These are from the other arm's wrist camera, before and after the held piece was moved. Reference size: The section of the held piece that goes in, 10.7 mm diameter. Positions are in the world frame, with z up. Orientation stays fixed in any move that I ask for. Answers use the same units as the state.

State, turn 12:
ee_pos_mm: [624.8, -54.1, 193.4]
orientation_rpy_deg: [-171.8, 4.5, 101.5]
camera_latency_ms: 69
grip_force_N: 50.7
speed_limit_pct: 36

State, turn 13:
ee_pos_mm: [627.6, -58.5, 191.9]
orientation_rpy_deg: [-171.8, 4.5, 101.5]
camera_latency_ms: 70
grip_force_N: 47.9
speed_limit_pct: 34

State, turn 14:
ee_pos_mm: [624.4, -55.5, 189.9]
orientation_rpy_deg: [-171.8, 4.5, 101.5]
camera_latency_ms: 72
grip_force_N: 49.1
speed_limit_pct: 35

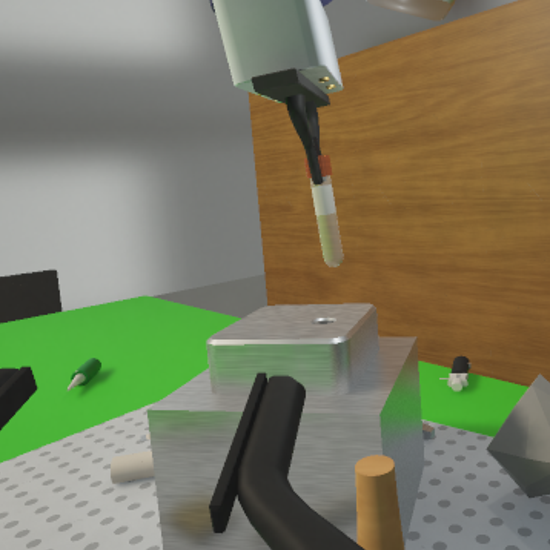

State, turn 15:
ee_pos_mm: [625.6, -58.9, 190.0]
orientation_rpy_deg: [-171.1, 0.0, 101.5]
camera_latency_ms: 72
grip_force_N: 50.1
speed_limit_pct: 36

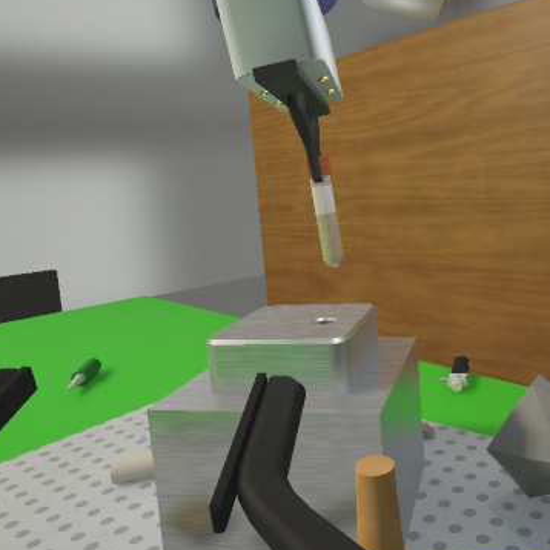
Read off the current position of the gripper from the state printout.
[625.6, -58.9, 190.0]

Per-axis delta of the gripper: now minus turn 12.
[0.8, -4.8, -3.4]
